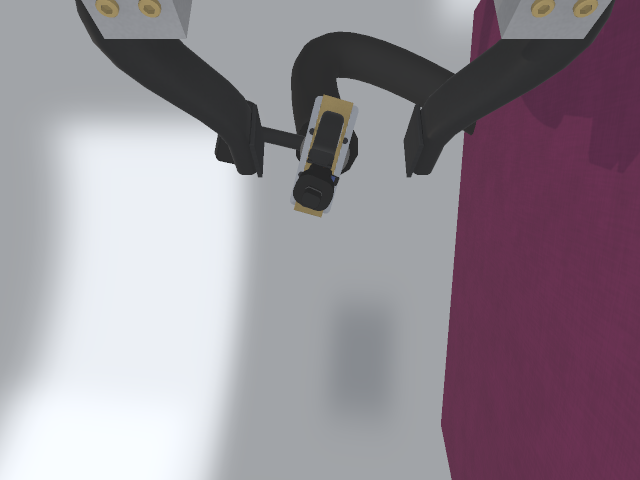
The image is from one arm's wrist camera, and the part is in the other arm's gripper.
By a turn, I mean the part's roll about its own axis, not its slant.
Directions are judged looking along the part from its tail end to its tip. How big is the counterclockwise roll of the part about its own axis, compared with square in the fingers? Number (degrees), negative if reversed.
8
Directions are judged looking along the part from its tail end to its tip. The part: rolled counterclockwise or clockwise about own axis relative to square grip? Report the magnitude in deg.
Counterclockwise, 8°
